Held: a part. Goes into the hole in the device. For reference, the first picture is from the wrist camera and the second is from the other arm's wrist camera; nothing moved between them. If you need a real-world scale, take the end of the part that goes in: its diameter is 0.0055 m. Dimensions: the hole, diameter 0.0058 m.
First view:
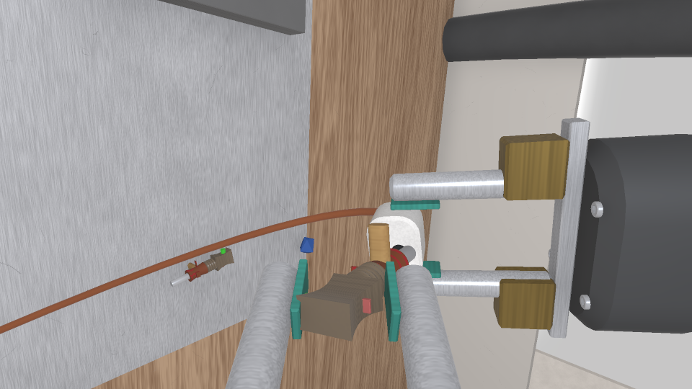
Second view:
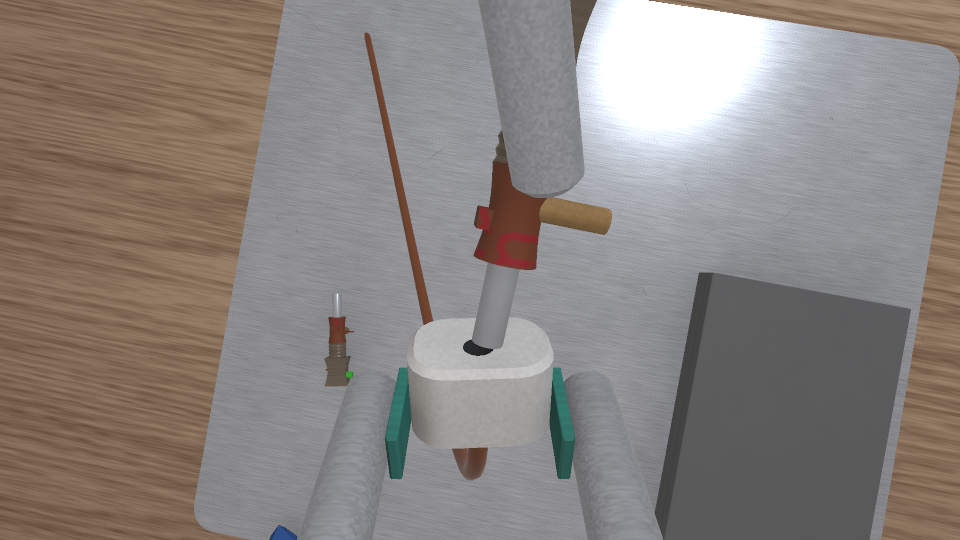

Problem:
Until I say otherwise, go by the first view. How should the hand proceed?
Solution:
Swing the part's back end 16 degrees right and 8 degrees away from the camera, pivoting on its tip. Move the part 3.5 mm left and 2.5 mm away from the camera. Then slide it straight in.
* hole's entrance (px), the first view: [399, 251]
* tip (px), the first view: [408, 252]
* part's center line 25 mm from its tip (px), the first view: [380, 274]
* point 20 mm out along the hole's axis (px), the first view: [391, 280]
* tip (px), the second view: [487, 343]
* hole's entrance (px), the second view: [478, 346]
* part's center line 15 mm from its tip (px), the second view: [505, 260]
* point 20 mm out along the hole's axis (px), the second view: [477, 246]
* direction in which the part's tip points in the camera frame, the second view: [-0.20, 0.96, 0.18]
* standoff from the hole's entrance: 3.4 mm
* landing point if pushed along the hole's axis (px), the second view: [487, 359]
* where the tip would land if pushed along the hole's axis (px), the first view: [409, 248]
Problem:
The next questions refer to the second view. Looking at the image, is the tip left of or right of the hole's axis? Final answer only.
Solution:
right
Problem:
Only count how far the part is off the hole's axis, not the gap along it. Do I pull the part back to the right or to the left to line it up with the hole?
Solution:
left
